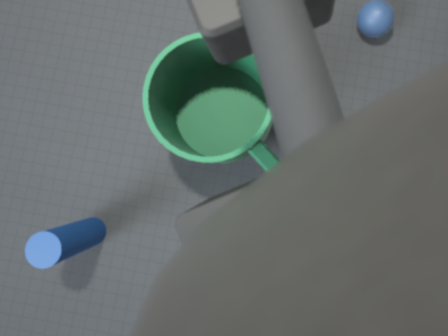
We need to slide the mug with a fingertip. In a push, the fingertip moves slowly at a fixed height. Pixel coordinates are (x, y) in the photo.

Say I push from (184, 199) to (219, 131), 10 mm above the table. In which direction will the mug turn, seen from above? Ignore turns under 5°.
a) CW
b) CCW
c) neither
c

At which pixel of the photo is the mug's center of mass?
(223, 112)

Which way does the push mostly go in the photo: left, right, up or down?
up
